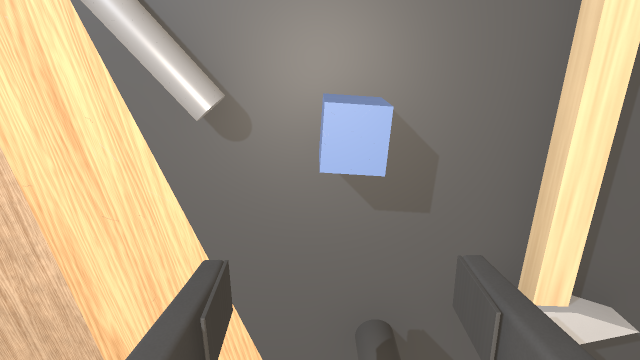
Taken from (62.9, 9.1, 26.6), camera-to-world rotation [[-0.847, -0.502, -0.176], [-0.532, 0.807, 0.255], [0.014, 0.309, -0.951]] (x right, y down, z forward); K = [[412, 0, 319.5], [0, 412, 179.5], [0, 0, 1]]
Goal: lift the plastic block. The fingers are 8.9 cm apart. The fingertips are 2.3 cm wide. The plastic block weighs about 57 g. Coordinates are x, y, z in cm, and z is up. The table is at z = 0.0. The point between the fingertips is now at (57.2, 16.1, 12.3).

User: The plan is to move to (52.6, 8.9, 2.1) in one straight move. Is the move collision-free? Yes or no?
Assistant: No

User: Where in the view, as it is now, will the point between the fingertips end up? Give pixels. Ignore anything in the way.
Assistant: (459, 138)

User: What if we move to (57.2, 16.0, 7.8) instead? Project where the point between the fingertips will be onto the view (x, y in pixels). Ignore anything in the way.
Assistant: (338, 232)

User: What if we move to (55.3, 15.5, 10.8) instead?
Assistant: (384, 276)
